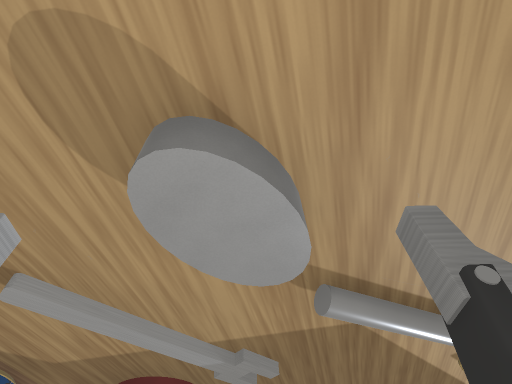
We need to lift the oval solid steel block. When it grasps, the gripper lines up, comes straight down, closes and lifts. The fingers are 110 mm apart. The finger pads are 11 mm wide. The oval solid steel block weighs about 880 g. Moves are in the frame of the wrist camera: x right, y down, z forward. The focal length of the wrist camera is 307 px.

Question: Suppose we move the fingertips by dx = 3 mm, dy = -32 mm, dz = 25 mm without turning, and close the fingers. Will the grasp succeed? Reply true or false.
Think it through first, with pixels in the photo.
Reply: Open fingertips: [77, 131] and [377, 128]
Their height above the table: 17 mm
Way in: clear.
The fingers overlap it by 10 mm from their tips.
They only catch its edge, so the first finger pushes it aside.
Answer: false

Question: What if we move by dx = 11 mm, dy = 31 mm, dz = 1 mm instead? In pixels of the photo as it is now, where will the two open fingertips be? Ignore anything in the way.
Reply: [55, 337] and [436, 325]
